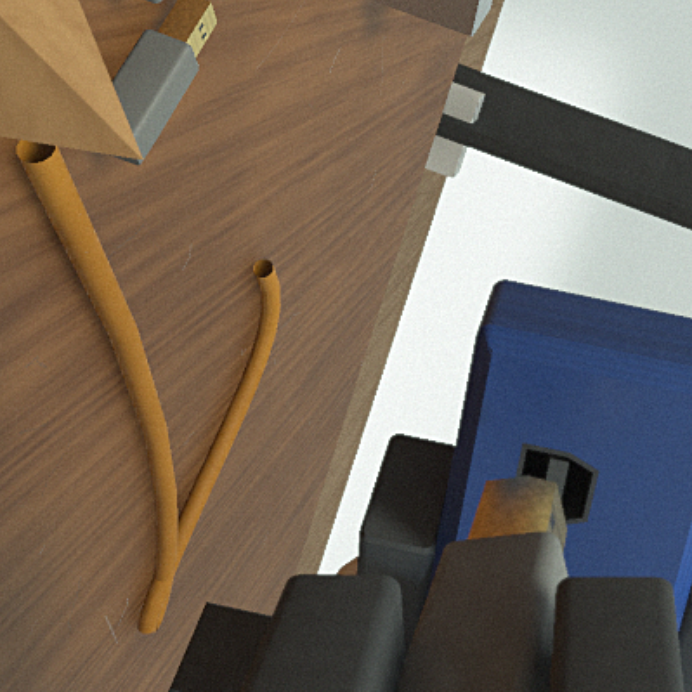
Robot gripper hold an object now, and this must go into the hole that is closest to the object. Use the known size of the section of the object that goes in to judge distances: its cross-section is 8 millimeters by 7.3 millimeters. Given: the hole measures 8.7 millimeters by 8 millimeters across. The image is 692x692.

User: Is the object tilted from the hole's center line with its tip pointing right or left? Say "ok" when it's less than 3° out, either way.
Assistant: ok
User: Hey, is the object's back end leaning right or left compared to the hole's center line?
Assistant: left
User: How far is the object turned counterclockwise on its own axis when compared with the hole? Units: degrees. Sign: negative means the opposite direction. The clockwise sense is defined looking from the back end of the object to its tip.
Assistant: 23
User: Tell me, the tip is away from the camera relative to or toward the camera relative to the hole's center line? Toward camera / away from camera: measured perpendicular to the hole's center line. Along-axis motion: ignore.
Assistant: toward
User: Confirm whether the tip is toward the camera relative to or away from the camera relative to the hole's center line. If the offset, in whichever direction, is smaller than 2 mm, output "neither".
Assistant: toward
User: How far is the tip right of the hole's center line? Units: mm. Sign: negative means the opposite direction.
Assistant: -2.4
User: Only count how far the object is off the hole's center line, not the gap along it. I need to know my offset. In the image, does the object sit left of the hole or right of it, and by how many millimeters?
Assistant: Left of it, 2.4 mm
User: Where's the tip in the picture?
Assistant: (528, 508)
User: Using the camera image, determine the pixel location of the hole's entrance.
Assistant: (554, 488)
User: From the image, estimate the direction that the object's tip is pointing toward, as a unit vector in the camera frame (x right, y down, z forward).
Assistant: [0.11, -0.27, 0.95]
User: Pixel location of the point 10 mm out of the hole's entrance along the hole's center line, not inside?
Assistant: (546, 540)
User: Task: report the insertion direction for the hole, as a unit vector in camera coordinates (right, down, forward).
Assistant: [0.08, -0.28, 0.96]
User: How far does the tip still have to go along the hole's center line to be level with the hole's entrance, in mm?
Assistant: 10.0 mm
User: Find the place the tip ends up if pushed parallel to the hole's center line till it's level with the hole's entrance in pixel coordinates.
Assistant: (536, 458)
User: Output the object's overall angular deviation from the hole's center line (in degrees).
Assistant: 2°
